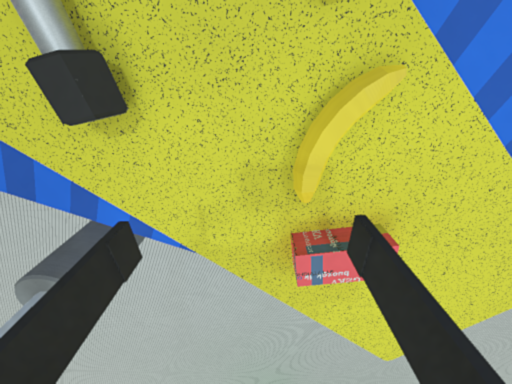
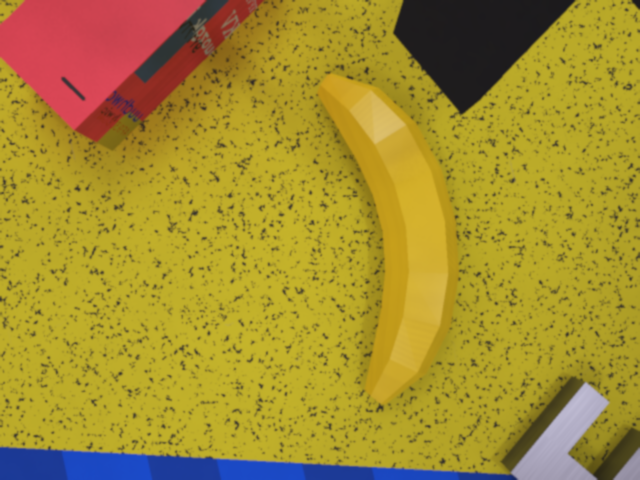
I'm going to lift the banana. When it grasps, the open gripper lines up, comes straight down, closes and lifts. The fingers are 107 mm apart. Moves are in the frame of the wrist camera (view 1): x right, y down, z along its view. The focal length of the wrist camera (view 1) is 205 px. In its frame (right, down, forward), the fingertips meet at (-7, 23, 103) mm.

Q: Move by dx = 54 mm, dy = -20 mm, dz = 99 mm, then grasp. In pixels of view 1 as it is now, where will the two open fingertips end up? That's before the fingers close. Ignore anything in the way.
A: (249, 196) and (359, 192)

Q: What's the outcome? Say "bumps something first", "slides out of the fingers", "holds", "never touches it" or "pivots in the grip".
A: holds

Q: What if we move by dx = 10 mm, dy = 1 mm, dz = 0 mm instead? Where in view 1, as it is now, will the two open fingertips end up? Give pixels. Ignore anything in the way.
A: (155, 242) and (369, 236)

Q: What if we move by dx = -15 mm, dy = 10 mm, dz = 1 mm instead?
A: (108, 259) and (319, 254)

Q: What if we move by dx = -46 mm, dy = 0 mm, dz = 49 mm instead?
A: (112, 224) and (256, 220)

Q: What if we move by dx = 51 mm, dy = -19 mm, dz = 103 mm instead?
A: (246, 197) and (353, 194)

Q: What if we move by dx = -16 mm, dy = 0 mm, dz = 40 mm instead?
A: (146, 226) and (299, 222)

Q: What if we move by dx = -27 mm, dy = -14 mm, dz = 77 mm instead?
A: (156, 203) and (278, 200)

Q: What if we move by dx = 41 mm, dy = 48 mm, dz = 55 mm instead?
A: (230, 285) and (370, 282)
